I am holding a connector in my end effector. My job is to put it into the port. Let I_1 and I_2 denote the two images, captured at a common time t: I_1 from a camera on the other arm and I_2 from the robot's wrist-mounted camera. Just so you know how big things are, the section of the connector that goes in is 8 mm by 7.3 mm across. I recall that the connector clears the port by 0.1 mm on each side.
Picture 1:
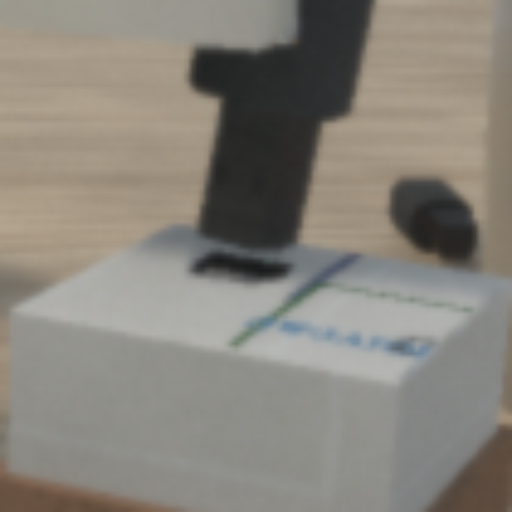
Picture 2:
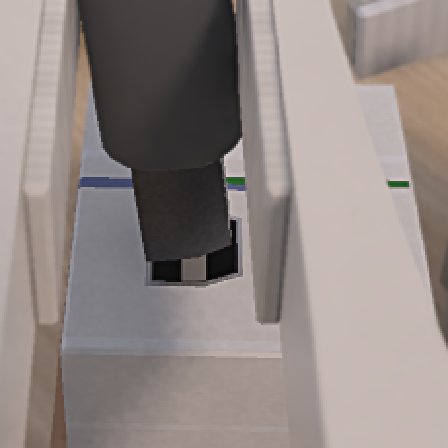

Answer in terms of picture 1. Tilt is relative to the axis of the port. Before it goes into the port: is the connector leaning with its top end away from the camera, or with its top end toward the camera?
away

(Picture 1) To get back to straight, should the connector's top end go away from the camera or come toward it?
Toward

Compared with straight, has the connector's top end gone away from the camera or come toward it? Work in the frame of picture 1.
Away

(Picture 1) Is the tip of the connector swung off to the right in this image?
No.

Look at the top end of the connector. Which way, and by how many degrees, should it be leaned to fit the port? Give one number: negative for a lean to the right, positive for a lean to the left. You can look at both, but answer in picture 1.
+8°
